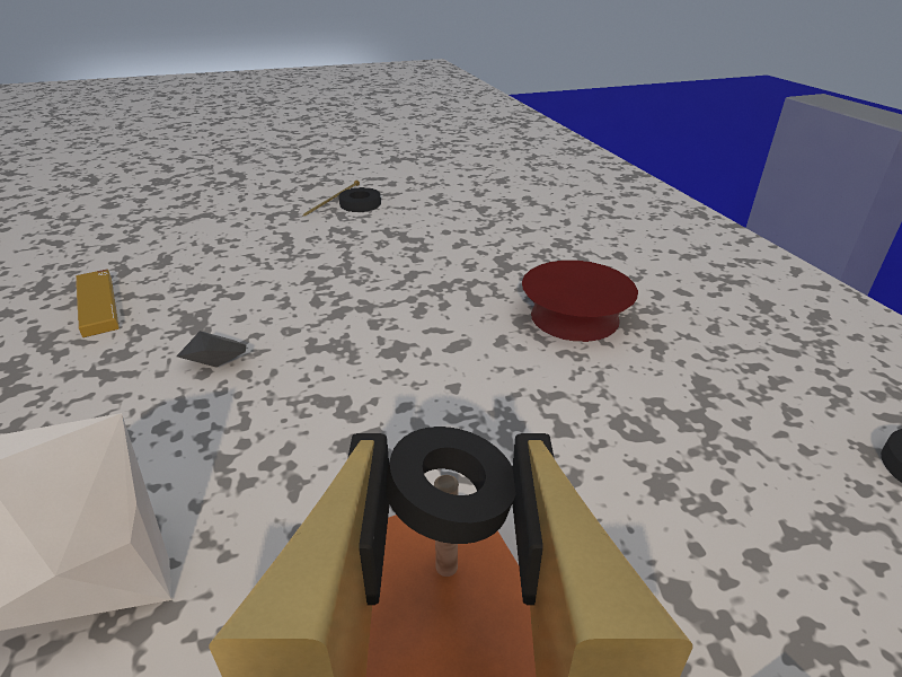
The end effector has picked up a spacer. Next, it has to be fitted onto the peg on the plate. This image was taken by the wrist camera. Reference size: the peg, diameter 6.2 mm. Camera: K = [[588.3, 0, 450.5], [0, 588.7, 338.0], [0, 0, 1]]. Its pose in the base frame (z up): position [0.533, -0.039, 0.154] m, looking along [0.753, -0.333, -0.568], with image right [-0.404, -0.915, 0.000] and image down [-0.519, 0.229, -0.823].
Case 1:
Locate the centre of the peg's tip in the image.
(446, 481)
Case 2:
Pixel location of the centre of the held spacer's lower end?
(447, 492)
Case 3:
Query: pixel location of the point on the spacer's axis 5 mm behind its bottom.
(452, 476)
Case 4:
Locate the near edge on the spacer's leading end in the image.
(448, 544)
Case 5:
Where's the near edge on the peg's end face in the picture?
(446, 487)
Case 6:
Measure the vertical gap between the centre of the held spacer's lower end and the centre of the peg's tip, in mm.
10.1 mm
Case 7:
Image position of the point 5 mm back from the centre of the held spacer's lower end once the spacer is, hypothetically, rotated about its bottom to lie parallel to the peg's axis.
(447, 476)
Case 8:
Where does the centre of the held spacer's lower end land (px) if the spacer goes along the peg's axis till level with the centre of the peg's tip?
(447, 521)
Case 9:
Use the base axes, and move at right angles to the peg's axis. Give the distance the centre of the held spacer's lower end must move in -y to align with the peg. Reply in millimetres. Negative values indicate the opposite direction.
4.5
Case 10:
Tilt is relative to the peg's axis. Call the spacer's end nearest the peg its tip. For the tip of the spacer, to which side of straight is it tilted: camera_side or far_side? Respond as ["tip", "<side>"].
["tip", "camera_side"]
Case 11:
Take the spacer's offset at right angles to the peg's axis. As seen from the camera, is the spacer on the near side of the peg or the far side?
near
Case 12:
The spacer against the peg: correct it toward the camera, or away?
away
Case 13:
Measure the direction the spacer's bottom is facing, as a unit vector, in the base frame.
[0.04, 0.22, -0.97]
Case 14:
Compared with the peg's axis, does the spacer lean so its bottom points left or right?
left
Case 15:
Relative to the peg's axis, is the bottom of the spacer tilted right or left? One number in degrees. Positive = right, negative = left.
-13
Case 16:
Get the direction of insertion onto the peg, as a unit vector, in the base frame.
[0.00, 0.00, -1.00]
